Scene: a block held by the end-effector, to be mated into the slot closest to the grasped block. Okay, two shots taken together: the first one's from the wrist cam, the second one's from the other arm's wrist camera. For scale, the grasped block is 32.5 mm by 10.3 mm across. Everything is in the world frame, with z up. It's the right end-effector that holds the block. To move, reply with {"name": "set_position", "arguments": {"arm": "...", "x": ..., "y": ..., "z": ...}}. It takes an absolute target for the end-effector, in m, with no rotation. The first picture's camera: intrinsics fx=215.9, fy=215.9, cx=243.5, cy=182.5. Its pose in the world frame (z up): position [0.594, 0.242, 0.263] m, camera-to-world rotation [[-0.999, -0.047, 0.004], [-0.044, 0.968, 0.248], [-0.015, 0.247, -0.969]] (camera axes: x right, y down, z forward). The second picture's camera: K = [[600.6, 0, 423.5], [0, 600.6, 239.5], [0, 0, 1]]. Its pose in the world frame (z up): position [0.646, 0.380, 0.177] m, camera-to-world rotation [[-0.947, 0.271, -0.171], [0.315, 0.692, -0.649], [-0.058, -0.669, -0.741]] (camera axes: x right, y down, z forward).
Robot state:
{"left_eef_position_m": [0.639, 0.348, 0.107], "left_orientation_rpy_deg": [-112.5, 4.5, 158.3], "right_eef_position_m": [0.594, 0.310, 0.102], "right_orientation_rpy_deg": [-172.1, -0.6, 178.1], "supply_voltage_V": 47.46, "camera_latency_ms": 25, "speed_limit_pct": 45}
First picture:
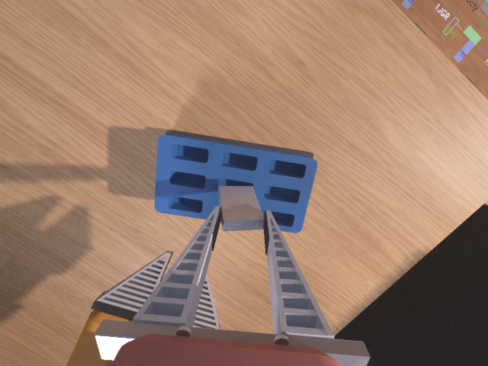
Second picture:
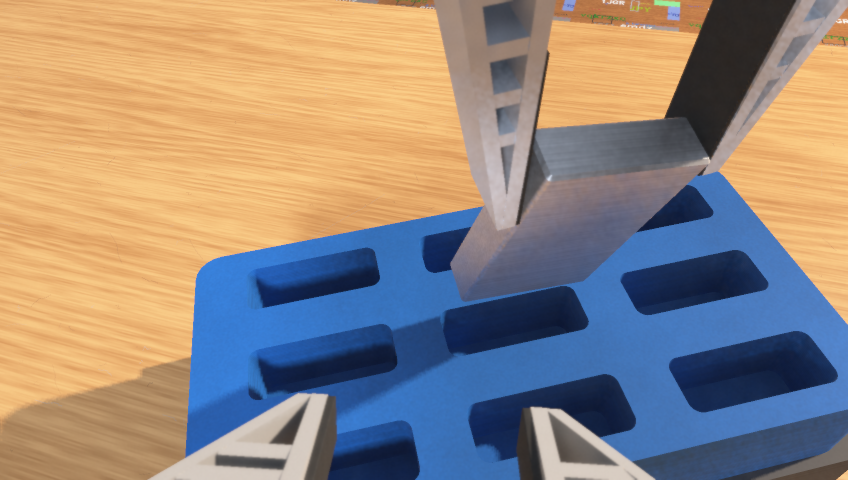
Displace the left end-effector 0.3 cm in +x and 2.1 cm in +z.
{"name": "set_position", "arguments": {"arm": "left", "x": 0.642, "y": 0.348, "z": 0.128}}
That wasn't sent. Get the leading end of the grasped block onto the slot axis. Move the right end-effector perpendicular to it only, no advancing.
{"name": "set_position", "arguments": {"arm": "right", "x": 0.595, "y": 0.312, "z": 0.102}}
